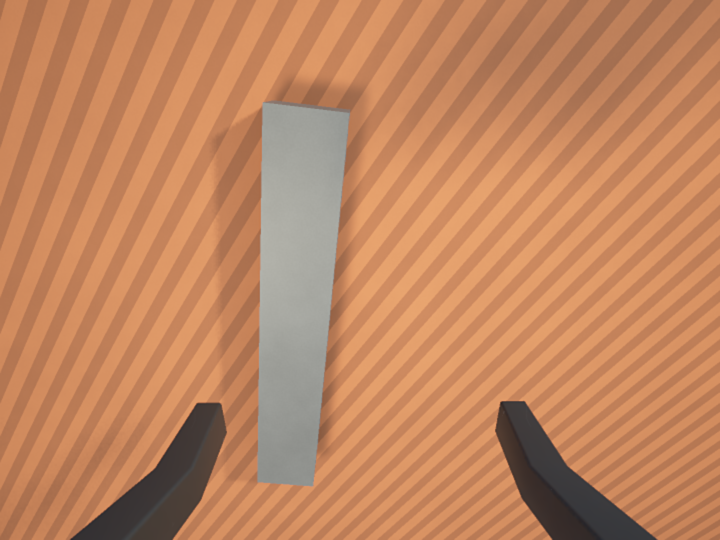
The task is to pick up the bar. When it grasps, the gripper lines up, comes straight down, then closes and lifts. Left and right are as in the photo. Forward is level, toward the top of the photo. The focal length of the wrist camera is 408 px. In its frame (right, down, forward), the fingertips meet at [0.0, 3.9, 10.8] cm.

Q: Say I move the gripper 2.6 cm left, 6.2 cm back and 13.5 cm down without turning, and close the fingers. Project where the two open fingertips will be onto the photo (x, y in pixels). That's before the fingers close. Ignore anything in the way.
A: [260, 333] and [375, 332]

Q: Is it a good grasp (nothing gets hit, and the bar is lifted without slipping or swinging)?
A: Yes.

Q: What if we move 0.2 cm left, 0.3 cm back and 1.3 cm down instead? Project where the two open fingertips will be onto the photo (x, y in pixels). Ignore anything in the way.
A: [232, 394] and [476, 393]

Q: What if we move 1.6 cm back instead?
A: [232, 461] and [489, 459]
